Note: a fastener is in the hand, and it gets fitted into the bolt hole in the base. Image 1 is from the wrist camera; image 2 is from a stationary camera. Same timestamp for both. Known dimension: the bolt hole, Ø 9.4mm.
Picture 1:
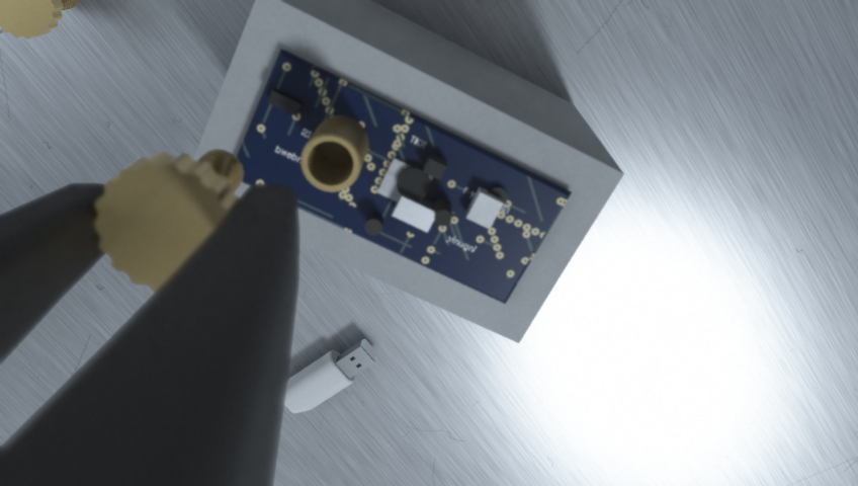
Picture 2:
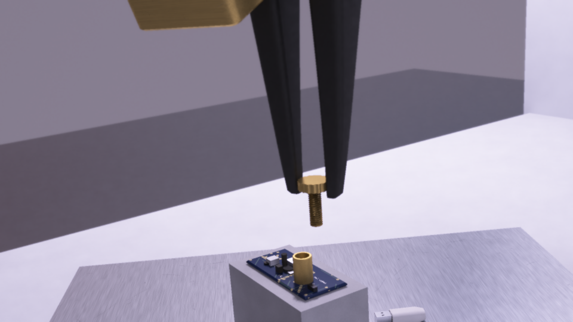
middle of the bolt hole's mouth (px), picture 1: [330, 163]
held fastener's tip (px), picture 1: [221, 171]
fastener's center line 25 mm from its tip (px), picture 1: [171, 222]
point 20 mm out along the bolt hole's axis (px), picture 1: [314, 194]
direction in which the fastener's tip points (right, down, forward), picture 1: [0.02, -0.37, 0.93]
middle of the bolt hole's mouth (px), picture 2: [302, 255]
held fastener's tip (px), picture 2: [316, 224]
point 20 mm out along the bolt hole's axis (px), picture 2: [300, 225]
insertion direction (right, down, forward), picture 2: [0.07, 0.96, 0.27]
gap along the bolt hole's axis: 24.5 mm
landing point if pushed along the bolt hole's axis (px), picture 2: [318, 262]
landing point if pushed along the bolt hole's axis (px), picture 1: [255, 135]
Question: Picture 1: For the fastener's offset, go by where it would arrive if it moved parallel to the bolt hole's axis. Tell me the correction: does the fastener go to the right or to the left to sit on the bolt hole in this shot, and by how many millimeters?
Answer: To the right, 14.8 millimeters
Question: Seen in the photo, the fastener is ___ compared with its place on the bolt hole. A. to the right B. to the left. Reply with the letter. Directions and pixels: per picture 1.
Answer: B
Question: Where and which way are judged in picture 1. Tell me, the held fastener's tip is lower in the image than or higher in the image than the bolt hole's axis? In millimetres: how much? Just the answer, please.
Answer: higher, 5.6 mm
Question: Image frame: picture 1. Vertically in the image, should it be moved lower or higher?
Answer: Lower
